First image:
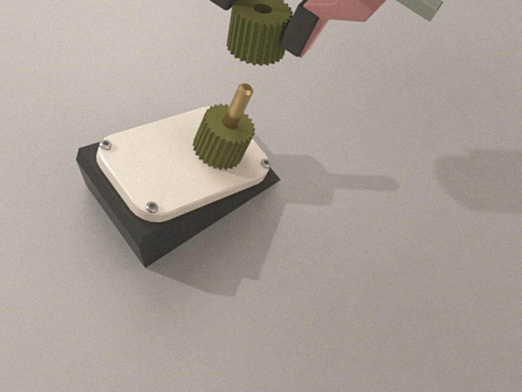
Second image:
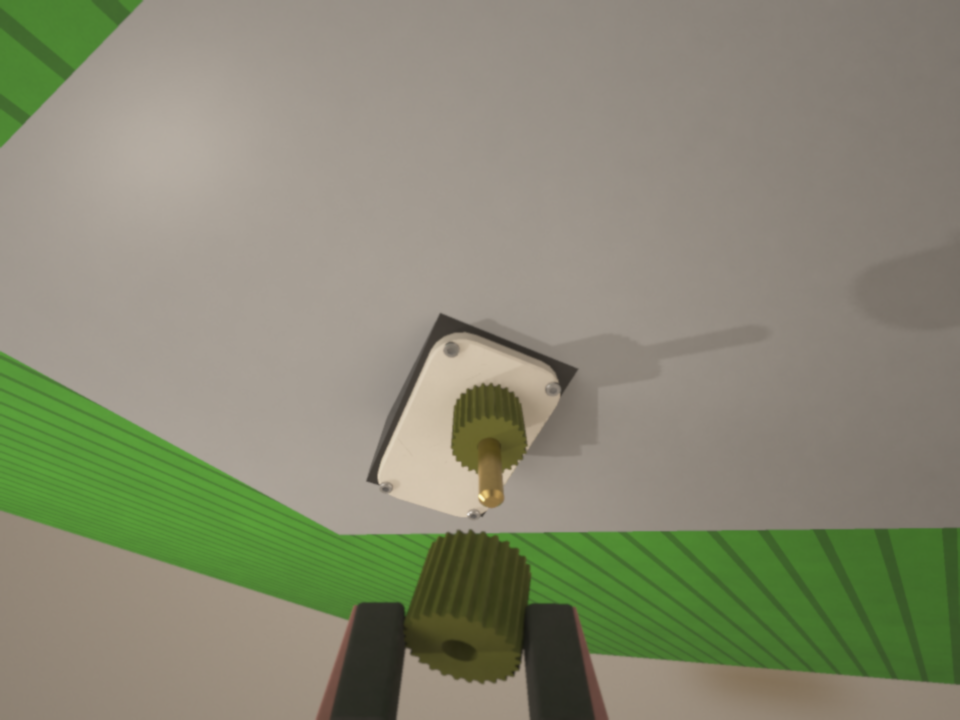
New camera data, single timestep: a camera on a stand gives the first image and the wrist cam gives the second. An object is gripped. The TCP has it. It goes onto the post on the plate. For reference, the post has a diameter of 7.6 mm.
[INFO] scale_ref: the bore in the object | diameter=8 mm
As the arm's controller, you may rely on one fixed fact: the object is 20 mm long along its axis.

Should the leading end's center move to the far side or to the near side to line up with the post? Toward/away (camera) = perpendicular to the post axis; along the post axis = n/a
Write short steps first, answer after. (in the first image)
The first image: leading end at (255, 48), post at (246, 86)
The second image: leading end at (479, 565), post at (491, 502)
Let g be the gap along the axis, d the offset away from the first image's camera, and s the offset to the right in the first image
s ≈ -3.6 mm
In the first image it looks 16.7 mm out along the axis: 0.79 g + 0.62 d = 16.7
In the second image it looks 14.6 mm out along the axis: 0.73 g - 0.67 d - 0.1 s = 14.6
Solving: g = 20.4 mm, d = 1.0 mm
Answer: Near side
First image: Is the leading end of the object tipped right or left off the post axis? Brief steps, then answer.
Leading end at (255, 48)
10 mm back along its center line: (259, 29)
If it were straight, that would be at (263, 31)
The difference has a component of 4.9 px left
At about 2.34 px/mm, that's 4.9 / 2.34 = 2.1 mm
Its tail end leans asin(2.1 / 10) = 12° that way, so its leading end points right
Answer: Right
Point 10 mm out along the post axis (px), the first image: (254, 70)
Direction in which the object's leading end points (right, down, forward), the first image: [-0.16, 0.70, 0.69]
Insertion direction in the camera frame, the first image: [-0.35, 0.61, 0.71]
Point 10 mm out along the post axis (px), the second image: (492, 531)
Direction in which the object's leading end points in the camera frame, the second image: [0.20, -0.50, 0.85]
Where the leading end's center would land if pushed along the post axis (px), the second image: (478, 501)
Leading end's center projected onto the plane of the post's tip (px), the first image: (240, 82)
